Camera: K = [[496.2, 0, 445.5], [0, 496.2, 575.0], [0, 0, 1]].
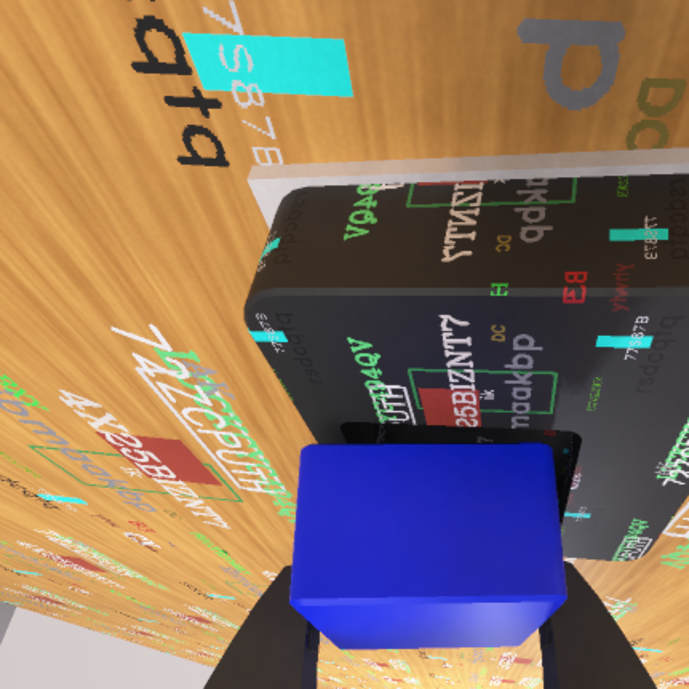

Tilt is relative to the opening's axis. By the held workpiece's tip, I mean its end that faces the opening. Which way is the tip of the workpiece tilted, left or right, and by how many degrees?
Left, 9.1 degrees
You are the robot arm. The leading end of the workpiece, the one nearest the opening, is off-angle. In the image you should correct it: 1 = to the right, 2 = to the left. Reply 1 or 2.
1
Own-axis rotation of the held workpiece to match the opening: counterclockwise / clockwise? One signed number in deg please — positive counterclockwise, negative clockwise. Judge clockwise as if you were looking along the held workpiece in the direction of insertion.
8.4
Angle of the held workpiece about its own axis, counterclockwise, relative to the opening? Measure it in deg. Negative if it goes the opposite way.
-8.4
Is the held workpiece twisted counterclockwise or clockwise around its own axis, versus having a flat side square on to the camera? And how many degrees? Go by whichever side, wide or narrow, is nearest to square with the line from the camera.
0.0°
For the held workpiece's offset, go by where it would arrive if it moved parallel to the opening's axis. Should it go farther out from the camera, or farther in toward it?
Farther out from the camera, 1.9 mm.
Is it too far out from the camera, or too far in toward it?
Too far in toward the camera, 1.9 mm.
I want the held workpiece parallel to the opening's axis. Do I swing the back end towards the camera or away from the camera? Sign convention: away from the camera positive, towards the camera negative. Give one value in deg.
-0.3
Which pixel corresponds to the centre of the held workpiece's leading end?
(428, 498)
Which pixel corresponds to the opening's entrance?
(465, 488)
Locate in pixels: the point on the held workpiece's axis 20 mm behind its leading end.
(429, 580)
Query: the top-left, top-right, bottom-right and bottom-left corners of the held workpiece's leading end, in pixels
(303, 443), (548, 442), (511, 534), (344, 536)
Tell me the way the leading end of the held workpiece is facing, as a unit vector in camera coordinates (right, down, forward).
[-0.02, -0.95, 0.30]
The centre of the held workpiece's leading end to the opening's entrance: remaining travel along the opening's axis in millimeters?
5.0 mm
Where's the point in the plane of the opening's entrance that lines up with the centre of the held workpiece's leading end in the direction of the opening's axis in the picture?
(431, 479)
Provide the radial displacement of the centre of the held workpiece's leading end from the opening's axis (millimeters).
8.5
